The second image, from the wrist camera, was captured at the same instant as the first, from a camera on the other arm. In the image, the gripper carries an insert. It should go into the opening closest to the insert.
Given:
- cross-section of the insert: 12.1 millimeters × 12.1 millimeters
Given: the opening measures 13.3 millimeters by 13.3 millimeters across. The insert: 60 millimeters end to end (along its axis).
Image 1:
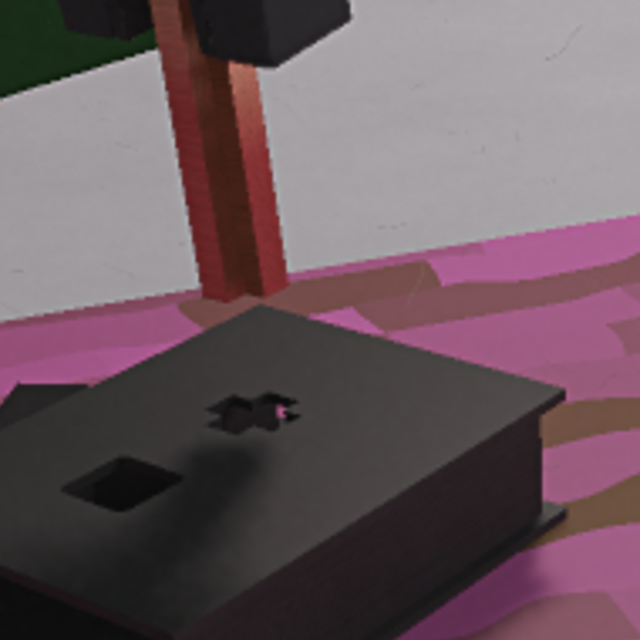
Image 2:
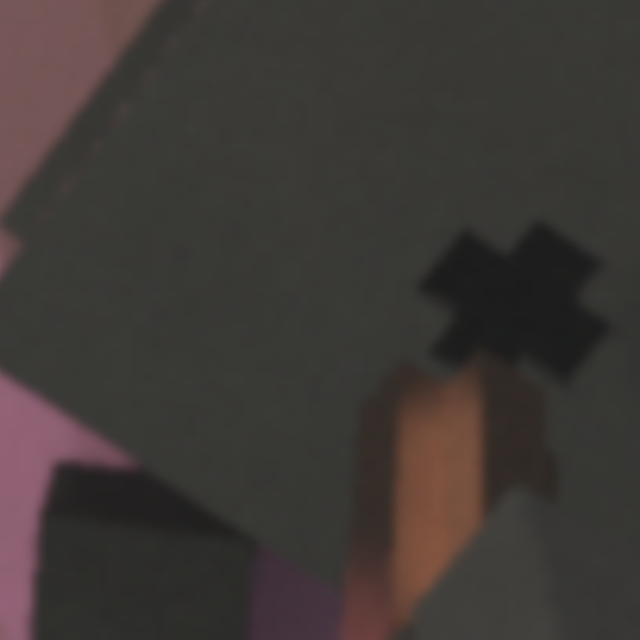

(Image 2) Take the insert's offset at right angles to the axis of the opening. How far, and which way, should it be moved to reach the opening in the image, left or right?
3.9 mm right
